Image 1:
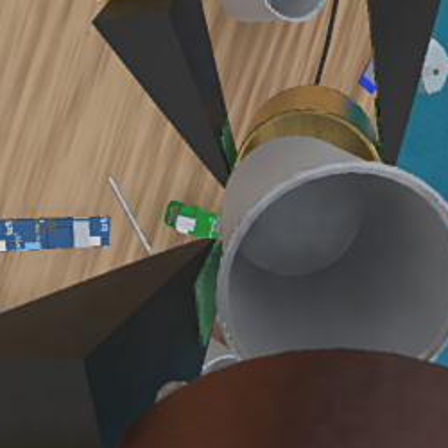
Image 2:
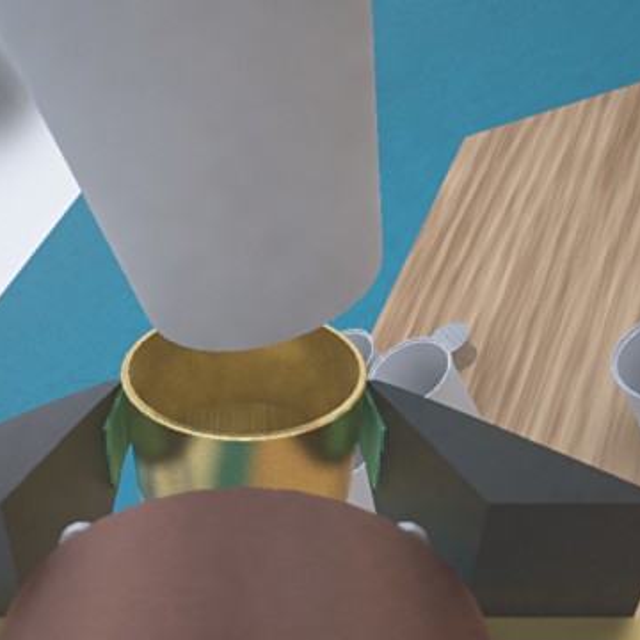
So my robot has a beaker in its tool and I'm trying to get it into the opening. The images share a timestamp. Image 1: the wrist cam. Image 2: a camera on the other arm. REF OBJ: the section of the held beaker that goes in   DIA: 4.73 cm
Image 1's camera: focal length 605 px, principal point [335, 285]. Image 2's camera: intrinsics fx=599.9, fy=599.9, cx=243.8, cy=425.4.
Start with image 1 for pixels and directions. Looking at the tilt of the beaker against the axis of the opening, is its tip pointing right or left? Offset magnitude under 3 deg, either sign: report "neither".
left

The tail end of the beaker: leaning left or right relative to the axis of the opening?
right

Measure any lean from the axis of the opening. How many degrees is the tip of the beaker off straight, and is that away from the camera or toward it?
12°, away from the camera

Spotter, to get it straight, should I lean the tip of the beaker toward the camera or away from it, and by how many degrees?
Toward the camera, 12°

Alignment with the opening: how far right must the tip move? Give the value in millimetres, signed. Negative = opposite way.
3.0

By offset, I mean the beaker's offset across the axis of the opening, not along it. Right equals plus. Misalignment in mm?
-3.0 mm
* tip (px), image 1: [295, 209]
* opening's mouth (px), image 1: [308, 184]
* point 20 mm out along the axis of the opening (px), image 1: [305, 208]
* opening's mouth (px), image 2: [244, 362]
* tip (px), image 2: [259, 271]
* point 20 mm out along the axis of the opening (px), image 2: [244, 275]
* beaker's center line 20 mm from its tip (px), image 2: [232, 173]
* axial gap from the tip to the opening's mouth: 21.0 mm
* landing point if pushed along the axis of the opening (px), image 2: [258, 363]
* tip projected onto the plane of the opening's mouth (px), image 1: [299, 184]

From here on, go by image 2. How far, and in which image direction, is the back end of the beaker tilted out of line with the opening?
14° to the left
